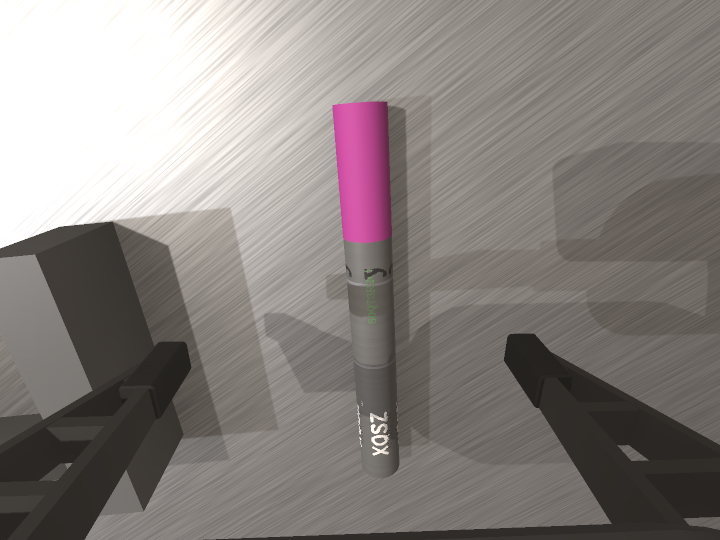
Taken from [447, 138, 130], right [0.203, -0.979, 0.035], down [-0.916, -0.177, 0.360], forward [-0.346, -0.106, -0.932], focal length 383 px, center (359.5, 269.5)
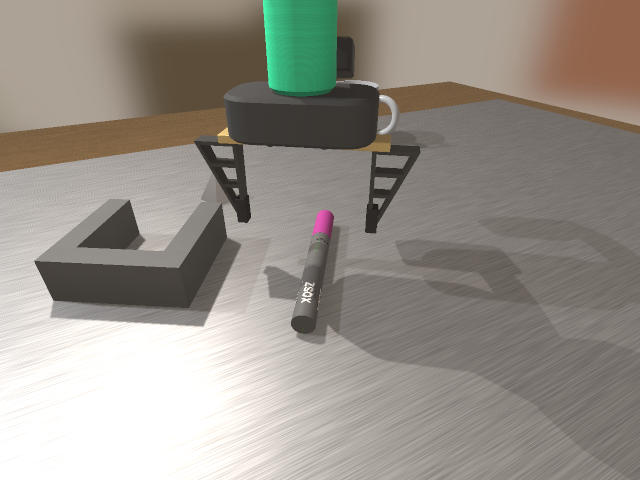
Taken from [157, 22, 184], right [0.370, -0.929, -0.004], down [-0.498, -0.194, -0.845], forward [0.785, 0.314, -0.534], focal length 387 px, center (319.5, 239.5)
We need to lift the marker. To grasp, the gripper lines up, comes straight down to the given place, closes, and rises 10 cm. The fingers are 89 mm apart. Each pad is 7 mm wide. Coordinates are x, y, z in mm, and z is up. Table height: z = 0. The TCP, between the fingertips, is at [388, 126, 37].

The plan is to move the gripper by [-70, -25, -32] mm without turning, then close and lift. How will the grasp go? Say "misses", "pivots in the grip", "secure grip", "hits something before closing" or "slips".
secure grip

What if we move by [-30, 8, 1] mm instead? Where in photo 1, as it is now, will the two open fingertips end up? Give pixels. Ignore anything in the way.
[155, 437] and [448, 428]

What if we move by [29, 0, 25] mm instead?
[148, 300] and [602, 292]

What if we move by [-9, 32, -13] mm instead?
[98, 340] and [385, 334]

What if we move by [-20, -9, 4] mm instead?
[213, 425] and [517, 416]

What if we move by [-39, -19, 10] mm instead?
[235, 495] and [534, 484]
